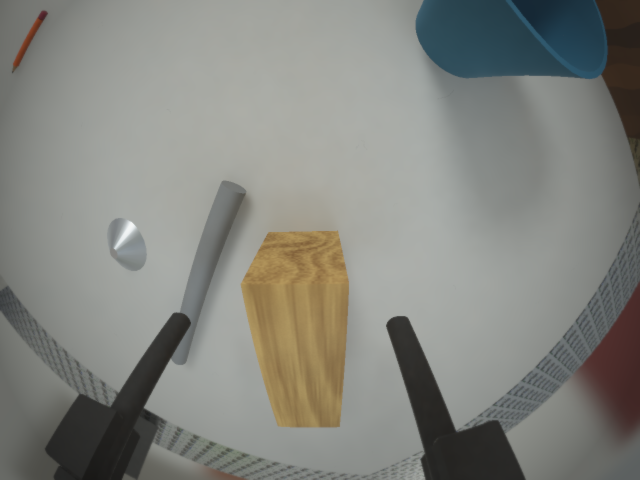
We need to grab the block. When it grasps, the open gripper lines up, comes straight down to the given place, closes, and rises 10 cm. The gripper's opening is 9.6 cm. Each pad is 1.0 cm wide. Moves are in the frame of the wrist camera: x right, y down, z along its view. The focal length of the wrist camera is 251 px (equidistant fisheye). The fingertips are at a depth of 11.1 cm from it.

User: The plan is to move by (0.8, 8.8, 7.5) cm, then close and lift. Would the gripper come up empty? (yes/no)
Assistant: yes

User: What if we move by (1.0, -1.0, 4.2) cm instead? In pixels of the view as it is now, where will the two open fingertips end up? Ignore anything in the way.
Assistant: (234, 286) and (384, 285)

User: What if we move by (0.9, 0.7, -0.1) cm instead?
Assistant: (207, 335) and (403, 336)

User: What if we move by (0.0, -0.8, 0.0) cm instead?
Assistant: (189, 304) and (385, 307)

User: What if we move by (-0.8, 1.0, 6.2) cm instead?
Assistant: (222, 307) and (352, 308)
